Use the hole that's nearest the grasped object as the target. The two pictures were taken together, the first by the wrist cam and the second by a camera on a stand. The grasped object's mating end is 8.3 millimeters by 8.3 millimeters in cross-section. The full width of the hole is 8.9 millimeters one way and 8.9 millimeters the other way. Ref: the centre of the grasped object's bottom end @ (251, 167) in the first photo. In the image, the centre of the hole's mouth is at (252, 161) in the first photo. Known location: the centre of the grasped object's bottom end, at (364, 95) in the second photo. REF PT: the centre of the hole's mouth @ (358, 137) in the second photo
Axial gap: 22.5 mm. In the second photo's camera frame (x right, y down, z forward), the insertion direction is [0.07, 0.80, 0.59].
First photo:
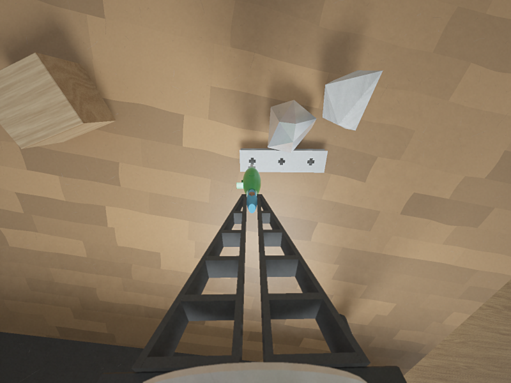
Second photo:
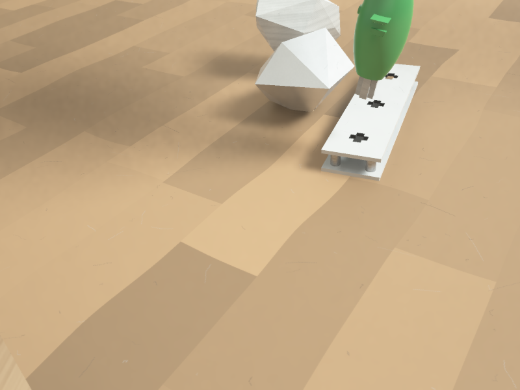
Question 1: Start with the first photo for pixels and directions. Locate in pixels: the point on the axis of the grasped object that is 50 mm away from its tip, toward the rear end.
(251, 192)

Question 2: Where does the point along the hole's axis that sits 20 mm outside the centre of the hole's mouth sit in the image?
(251, 165)

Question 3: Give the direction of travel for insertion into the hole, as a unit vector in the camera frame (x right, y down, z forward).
[0.01, -0.41, 0.91]

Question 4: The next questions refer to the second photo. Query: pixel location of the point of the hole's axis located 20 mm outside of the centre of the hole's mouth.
(360, 99)

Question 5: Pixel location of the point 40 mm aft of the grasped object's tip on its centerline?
(387, 7)

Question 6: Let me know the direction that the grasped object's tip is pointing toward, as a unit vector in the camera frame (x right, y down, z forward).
[-0.11, 0.77, 0.62]

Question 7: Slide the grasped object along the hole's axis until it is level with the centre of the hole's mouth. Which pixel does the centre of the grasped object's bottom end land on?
(361, 138)

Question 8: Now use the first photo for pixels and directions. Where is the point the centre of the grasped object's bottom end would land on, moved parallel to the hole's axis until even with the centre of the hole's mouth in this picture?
(252, 162)

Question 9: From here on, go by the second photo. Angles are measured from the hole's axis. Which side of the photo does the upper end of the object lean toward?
The right.

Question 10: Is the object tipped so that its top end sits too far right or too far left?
right

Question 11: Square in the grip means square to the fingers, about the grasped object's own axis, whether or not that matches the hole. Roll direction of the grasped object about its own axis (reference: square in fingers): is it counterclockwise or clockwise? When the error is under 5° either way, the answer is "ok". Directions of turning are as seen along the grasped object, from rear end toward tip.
ok

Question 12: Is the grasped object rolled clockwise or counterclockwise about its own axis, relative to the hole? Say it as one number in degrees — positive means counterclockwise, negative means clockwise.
0.0

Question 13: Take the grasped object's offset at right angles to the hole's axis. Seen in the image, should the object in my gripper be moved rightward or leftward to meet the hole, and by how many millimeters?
Leftward, 1 mm

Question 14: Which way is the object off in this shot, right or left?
It's off to the right.
